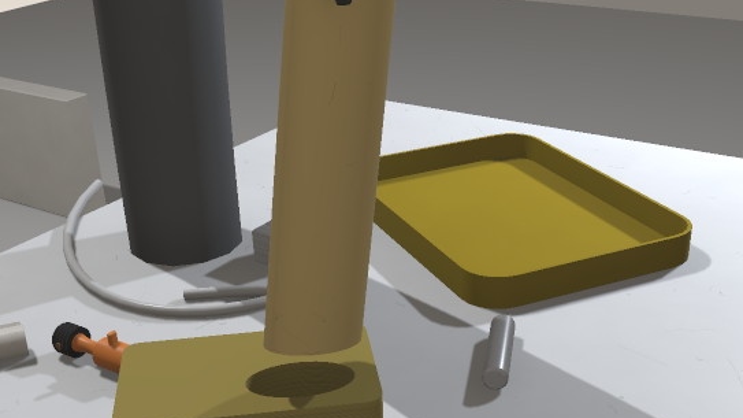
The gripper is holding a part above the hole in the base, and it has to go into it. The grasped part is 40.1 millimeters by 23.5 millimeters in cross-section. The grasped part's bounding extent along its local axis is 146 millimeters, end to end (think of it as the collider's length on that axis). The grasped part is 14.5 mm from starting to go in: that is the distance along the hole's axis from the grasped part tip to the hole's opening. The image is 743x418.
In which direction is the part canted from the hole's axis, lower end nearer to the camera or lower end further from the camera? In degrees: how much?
7° nearer
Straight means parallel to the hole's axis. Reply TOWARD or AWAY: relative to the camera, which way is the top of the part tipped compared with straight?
AWAY
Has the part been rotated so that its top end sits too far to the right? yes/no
yes
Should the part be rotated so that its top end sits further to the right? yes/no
no
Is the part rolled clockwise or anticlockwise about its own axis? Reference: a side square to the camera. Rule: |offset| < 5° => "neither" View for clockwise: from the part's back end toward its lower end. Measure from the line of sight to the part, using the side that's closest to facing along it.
Anticlockwise
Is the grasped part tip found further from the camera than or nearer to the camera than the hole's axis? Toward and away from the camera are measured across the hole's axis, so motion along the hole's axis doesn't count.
Further
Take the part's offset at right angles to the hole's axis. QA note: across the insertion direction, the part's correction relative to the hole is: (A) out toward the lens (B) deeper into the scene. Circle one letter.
A
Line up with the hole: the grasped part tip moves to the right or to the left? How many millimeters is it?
6 mm left
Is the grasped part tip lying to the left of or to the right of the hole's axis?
Right
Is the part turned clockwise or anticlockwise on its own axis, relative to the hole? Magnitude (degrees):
27° anticlockwise
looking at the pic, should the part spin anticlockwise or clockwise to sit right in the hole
clockwise
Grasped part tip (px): (313, 341)
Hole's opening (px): (300, 379)
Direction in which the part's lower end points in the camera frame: [-0.09, 0.93, 0.37]
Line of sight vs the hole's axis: 58°
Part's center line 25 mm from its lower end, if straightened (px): (309, 280)
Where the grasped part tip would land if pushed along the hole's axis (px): (315, 374)
